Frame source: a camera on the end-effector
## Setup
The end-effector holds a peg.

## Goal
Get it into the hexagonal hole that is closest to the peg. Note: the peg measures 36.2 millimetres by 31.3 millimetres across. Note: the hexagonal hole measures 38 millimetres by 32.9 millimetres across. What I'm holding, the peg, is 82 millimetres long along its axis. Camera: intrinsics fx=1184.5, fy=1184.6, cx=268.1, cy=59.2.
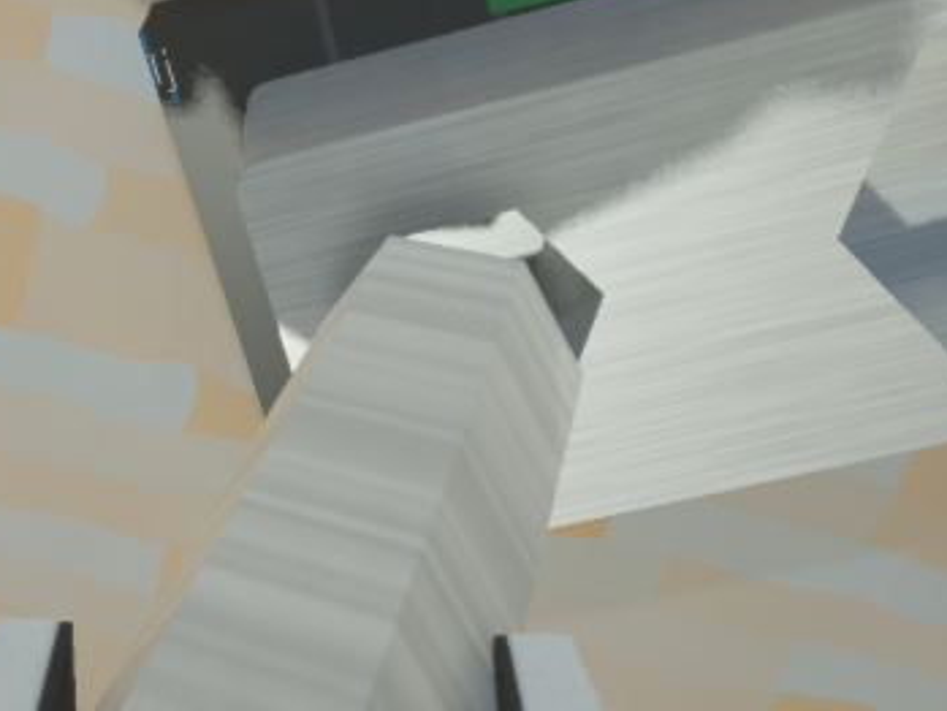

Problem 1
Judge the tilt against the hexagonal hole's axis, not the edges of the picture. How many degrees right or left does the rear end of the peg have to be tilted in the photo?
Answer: 21° right.
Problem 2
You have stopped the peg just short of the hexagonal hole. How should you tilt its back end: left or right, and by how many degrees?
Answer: Right, 21°
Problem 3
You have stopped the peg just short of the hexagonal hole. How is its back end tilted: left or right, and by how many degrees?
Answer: Left, 21°
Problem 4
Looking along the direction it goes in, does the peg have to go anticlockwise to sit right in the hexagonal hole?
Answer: Yes
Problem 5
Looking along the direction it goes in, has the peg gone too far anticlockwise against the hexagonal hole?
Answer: No
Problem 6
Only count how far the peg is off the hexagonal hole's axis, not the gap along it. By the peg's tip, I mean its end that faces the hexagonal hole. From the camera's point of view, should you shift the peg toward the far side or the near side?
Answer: The far side
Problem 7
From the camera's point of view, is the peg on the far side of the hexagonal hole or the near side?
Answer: The near side
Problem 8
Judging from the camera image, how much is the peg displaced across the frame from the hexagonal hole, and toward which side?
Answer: 4 mm toward the left
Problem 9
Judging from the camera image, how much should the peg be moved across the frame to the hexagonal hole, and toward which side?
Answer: 4 mm toward the right
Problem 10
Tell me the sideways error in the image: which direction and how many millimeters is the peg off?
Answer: Left, 4 mm
